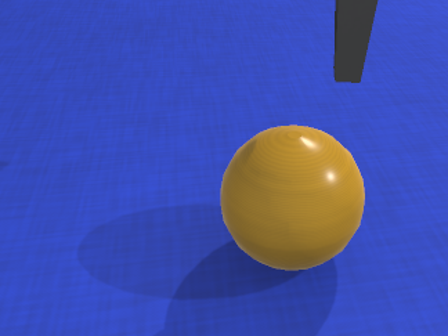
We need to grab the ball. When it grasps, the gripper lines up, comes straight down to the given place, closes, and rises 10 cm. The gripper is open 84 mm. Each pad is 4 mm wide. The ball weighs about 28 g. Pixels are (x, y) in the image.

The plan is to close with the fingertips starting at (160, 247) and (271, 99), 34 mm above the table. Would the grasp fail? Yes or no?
Yes
